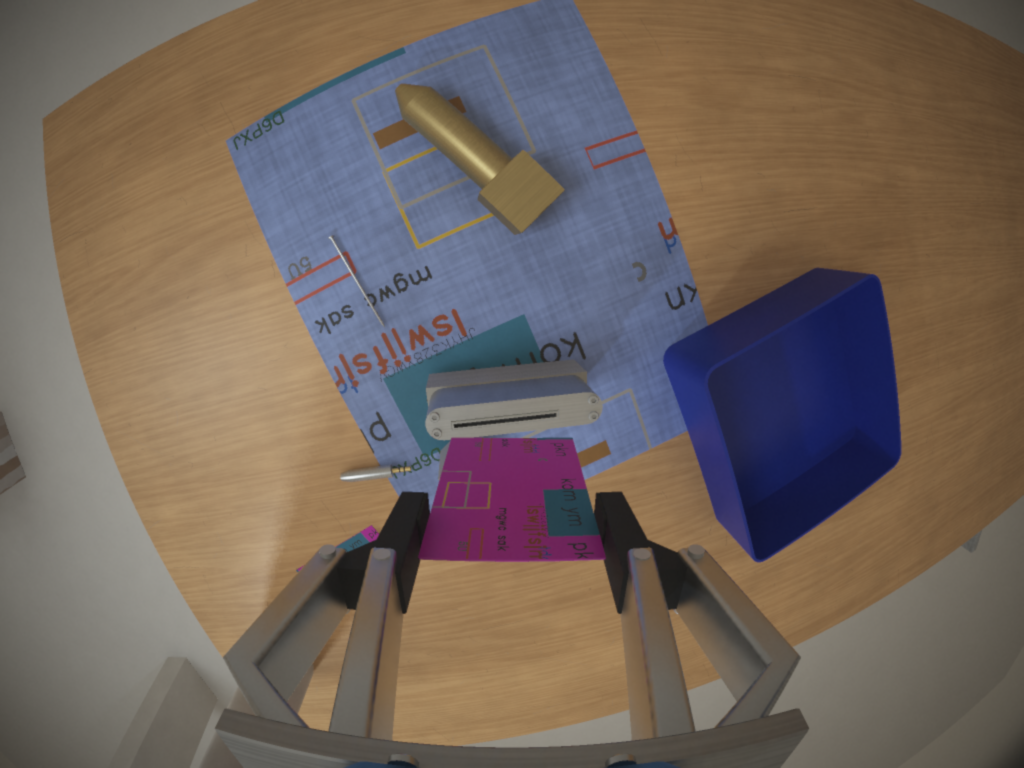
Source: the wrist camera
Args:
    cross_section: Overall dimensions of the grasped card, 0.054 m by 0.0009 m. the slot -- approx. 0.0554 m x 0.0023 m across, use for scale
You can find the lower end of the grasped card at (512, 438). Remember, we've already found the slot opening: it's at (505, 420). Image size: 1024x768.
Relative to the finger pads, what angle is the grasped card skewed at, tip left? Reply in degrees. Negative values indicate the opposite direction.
0.0
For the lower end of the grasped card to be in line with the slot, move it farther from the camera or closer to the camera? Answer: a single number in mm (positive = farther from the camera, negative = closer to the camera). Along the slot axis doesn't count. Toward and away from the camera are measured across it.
7.0
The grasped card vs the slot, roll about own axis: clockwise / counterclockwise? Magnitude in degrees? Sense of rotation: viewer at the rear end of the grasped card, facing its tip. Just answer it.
clockwise, 4.3°
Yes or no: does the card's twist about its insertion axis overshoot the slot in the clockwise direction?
Yes
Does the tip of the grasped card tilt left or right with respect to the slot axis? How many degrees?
right, 6.4°
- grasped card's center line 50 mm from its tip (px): (512, 496)
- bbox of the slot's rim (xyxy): [453, 412, 556, 428]
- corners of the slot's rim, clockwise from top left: (453, 424), (556, 412), (556, 417), (454, 428)
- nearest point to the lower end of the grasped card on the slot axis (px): (514, 452)
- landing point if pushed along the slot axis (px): (503, 408)
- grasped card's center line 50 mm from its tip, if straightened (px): (527, 491)
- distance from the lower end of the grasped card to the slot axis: 7.0 mm
